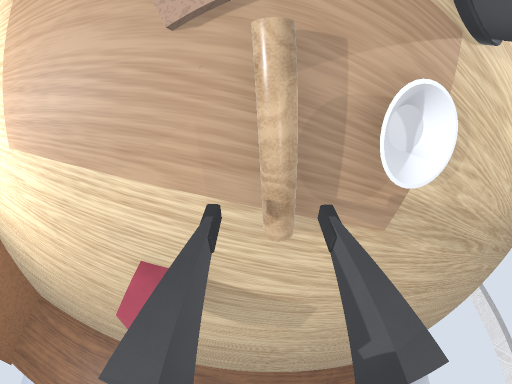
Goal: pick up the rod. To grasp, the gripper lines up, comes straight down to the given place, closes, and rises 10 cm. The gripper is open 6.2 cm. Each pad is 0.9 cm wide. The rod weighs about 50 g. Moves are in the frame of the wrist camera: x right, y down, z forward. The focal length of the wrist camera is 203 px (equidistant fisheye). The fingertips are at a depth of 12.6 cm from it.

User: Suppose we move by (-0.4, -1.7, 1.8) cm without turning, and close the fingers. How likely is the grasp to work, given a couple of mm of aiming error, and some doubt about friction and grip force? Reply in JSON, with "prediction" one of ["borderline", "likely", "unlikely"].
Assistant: {"prediction": "borderline"}
